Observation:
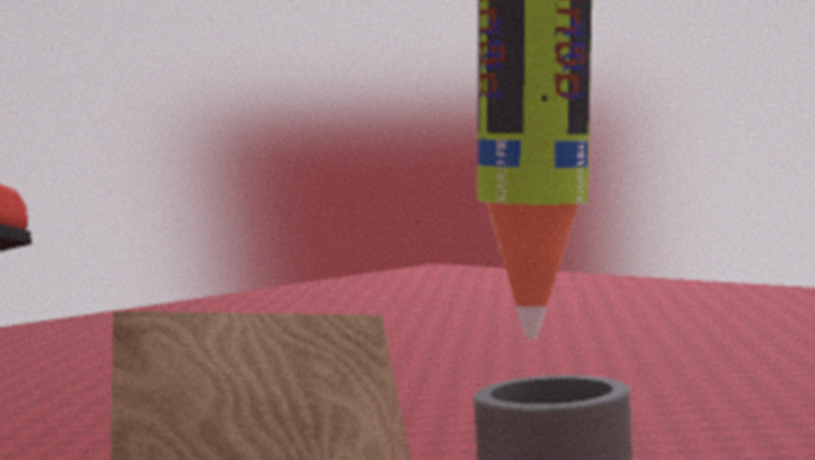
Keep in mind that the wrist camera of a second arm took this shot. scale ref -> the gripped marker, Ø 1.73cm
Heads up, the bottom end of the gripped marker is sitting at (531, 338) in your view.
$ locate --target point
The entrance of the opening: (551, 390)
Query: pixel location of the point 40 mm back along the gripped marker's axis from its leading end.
(534, 80)

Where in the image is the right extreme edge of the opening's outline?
(613, 387)

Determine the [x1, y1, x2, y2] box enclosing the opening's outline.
[490, 378, 612, 404]

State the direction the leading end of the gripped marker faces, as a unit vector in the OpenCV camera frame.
[-0.02, 0.96, 0.27]

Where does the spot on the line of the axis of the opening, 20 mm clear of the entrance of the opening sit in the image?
(546, 273)

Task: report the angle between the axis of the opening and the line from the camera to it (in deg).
78 degrees

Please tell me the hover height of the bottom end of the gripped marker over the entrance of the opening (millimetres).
10.6 mm

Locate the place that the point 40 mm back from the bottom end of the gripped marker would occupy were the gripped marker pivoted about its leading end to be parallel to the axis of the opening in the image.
(518, 80)

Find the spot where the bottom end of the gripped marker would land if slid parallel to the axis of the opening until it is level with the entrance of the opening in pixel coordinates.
(534, 402)

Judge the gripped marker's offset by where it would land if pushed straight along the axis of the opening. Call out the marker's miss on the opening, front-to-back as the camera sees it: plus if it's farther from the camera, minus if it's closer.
-8.6 mm

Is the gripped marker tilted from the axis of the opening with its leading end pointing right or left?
Left

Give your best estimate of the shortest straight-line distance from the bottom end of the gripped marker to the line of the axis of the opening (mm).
9.2 mm
